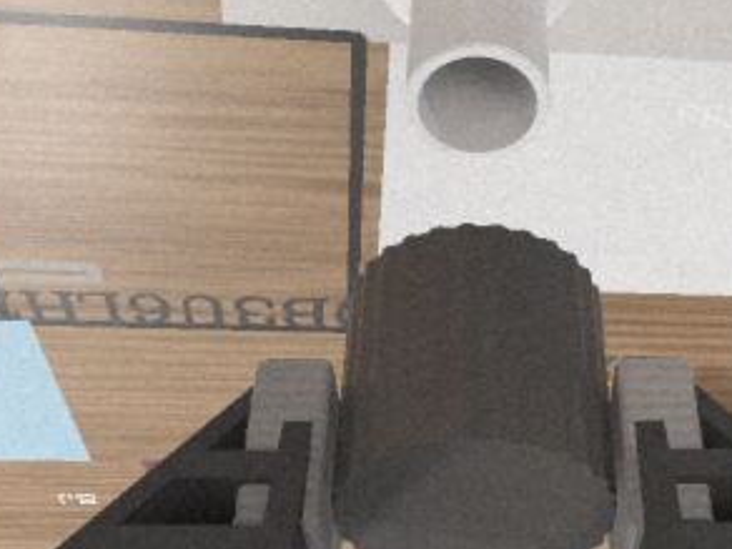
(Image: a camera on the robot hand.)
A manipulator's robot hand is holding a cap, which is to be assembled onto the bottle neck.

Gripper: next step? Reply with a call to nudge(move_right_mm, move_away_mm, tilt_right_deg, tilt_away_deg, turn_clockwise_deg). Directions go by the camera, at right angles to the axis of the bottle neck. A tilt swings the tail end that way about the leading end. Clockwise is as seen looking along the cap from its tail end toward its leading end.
nudge(0.1, -0.3, 0, 0, 0)
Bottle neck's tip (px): (477,106)
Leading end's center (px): (475,312)
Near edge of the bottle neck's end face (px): (477,44)
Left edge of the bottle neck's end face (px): (404,106)
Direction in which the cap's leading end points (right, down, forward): [0.00, -0.81, 0.59]
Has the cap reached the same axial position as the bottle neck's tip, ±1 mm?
No
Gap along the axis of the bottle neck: 28.5 mm
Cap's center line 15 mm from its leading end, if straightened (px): (474,449)
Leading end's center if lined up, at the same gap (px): (476,309)
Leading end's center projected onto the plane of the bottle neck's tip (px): (476,109)
